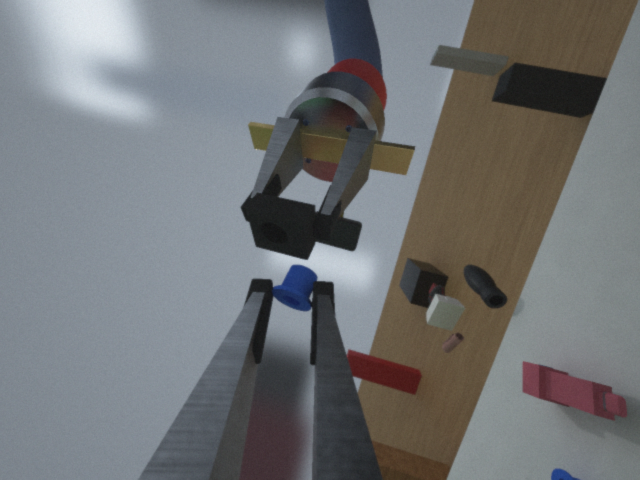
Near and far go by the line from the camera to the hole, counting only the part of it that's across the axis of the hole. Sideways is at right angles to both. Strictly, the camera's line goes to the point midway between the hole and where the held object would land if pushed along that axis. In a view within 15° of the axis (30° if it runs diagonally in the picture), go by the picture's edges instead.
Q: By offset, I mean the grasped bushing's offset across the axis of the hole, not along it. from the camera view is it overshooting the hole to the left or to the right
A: to the right
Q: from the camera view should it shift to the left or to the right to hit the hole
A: to the left
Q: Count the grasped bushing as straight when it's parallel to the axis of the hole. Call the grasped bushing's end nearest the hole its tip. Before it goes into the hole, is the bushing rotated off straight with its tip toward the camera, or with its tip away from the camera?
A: It's rotated with its tip toward the camera.
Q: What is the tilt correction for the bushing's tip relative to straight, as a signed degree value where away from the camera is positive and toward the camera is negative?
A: +7°
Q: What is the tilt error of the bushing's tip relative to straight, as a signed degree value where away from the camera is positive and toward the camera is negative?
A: -7°
